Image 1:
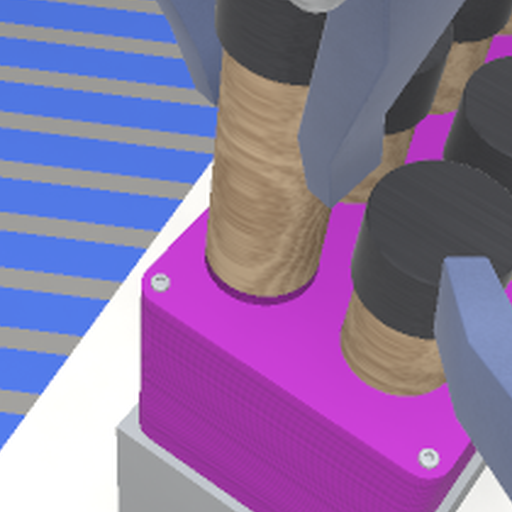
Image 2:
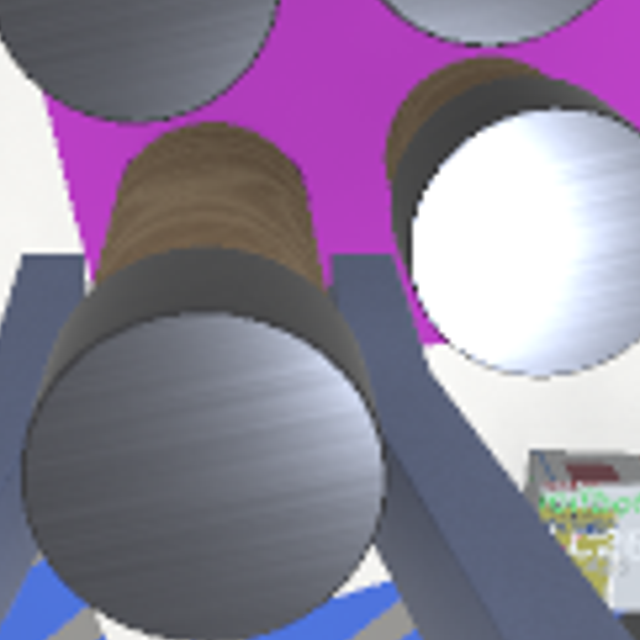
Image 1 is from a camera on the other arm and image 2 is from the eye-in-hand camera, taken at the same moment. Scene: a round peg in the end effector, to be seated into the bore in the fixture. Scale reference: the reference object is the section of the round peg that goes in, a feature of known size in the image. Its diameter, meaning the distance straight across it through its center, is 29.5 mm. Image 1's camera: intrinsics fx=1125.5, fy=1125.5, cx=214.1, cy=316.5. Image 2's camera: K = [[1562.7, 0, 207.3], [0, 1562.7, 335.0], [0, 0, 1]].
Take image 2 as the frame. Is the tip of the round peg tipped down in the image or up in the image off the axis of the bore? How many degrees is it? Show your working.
Tip at (211,215)
50 mm back along its center line: (208,320)
If it were straight, that would be at (210,321)
The difference has a component of 1.0 px up in the image
At about 7.78 px/mm, that's 1.0 / 7.78 = 0.1 mm
Its rear end leans asin(0.1 / 50) = 0° that way
So: 0 degrees
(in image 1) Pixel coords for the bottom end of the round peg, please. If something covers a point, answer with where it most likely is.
(262,253)
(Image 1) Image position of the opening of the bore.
(261,257)
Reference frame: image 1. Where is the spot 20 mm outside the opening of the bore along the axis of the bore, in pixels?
(269,209)
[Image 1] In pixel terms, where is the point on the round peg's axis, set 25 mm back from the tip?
(272,191)
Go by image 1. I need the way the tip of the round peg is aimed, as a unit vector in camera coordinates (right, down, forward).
[-0.06, 0.54, 0.84]
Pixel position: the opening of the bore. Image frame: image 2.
(212,212)
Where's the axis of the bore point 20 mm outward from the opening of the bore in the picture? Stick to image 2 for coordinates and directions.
(211,248)
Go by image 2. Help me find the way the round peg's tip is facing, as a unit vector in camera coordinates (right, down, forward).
[0.01, -0.33, 0.94]
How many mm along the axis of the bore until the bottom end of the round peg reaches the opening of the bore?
1.8 mm
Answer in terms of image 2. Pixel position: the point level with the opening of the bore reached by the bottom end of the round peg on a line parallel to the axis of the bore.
(211,212)
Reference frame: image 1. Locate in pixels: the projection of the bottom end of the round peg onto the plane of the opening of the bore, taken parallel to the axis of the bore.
(261,257)
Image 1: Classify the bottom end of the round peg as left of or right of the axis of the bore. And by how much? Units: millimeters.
left, 0.1 mm
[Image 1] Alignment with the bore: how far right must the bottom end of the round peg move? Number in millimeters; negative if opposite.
0.1
